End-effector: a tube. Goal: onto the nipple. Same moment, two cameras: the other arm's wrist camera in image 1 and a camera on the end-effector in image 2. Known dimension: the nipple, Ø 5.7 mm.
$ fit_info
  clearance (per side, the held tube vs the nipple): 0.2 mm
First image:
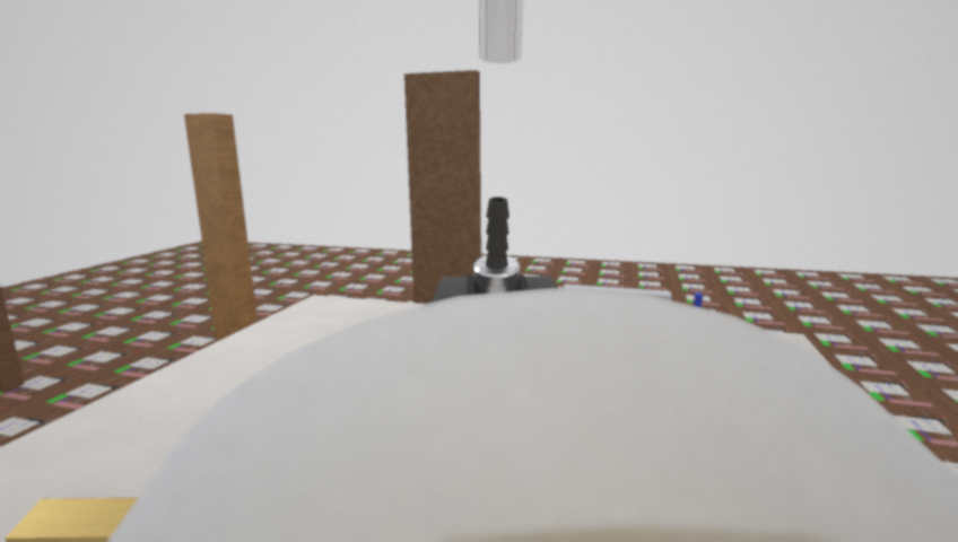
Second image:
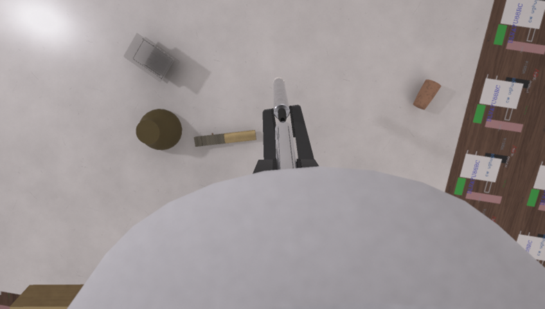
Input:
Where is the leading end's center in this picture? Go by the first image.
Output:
(500, 57)
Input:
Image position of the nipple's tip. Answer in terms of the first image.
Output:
(498, 200)
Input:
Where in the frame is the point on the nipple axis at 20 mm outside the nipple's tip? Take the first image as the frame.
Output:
(500, 111)
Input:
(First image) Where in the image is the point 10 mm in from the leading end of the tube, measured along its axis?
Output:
(500, 5)
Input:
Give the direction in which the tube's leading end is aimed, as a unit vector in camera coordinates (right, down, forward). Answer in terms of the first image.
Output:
[0.01, 0.79, 0.62]
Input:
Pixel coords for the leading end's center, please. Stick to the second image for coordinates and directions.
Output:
(283, 128)
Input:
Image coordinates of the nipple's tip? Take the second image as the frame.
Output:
(282, 119)
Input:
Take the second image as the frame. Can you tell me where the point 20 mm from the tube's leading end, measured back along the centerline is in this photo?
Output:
(285, 148)
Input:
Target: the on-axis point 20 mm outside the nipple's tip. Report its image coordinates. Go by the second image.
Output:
(283, 130)
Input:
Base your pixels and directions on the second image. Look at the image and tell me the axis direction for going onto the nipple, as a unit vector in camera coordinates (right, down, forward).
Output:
[0.00, -0.42, 0.91]
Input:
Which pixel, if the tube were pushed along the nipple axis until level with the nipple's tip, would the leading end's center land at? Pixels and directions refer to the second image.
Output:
(281, 112)
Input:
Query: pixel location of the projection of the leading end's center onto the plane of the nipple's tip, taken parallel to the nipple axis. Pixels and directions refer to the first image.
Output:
(497, 192)
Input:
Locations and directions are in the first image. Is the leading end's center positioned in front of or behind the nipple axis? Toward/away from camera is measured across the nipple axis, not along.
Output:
behind
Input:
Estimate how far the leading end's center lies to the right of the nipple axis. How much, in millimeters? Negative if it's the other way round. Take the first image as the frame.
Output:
0
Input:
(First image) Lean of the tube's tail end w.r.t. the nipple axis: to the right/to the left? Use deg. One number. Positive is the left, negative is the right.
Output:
0.4
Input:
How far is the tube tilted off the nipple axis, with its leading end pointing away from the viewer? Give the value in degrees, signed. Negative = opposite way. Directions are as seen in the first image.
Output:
8.3
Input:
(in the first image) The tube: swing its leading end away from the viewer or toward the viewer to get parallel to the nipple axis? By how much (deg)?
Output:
8.3° toward
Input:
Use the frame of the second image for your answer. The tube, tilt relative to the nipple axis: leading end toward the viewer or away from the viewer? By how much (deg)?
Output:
8.3° toward
